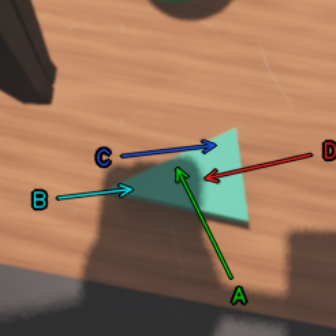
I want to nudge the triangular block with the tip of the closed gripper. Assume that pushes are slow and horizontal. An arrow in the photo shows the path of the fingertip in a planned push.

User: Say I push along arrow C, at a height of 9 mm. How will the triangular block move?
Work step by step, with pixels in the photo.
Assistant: The push goes from (122, 156) to (214, 145).
In the photo, it goes mostly right.
The center of mass is at (197, 181).
The push's line passes above the center of mass.
Pushing right, above the center of mass, turns it clockwise.
Answer: It slides, and turns clockwise by about 10° (seen from above).
